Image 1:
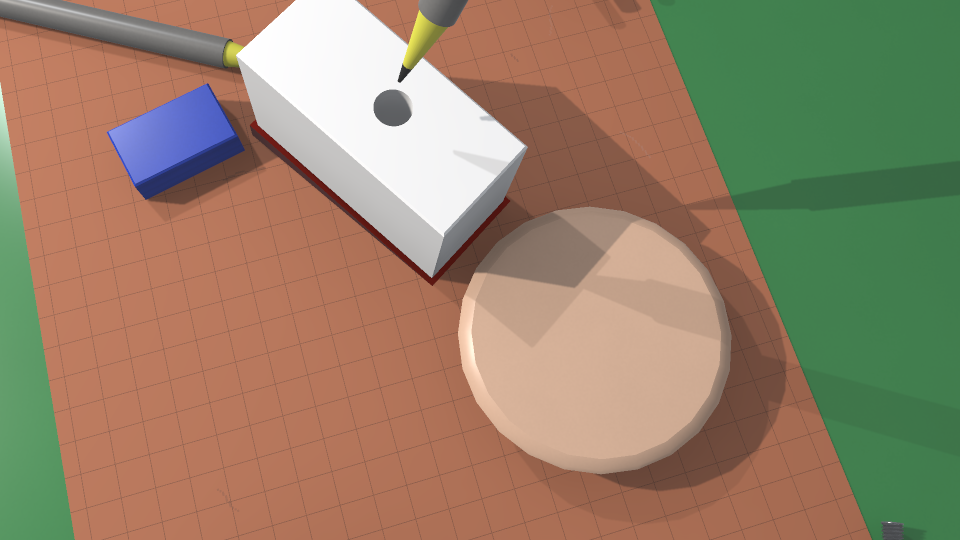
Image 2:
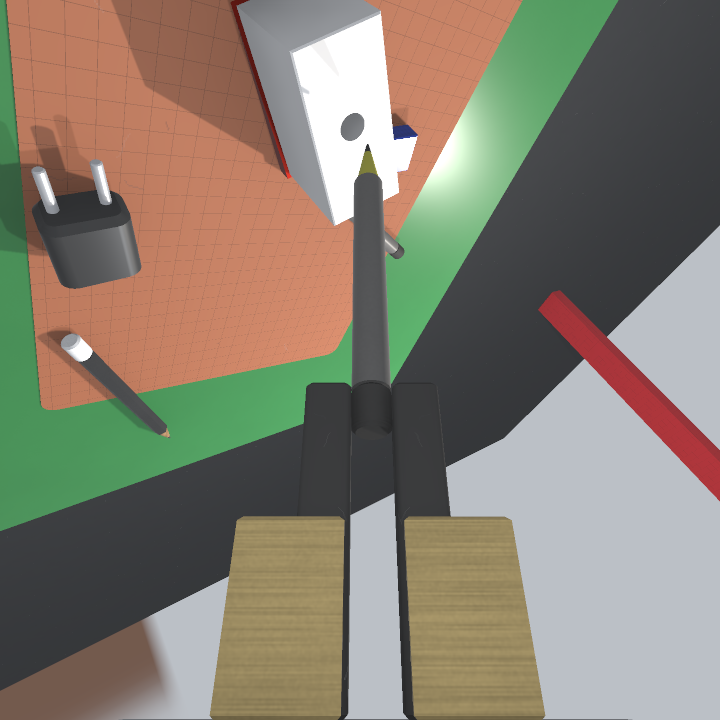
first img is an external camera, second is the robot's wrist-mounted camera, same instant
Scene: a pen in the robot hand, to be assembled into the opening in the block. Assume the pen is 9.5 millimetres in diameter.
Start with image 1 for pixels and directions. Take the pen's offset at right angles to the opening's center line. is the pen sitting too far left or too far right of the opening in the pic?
too far right
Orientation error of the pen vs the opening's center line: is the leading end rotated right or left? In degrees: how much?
19.4° left
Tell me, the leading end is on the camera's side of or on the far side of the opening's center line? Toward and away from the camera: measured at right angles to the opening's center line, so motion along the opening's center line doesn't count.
far side
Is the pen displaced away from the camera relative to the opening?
Yes
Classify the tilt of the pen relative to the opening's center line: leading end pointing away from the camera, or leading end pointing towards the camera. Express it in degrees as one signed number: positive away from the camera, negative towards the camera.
-23.1
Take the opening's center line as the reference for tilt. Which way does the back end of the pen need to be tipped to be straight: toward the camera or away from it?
The back end needs to be tipped toward the camera.
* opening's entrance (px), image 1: (393, 107)
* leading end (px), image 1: (399, 81)
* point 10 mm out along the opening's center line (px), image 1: (394, 91)
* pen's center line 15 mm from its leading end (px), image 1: (423, 36)
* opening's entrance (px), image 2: (352, 127)
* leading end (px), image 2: (367, 145)
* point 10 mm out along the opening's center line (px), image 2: (366, 139)
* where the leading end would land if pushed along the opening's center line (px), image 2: (349, 128)
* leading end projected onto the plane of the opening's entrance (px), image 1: (397, 104)
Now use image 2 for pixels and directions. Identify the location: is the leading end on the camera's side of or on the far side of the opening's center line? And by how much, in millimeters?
1 mm to the camera's side
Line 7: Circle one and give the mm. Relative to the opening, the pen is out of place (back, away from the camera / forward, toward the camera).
Forward, toward the camera, 1 mm
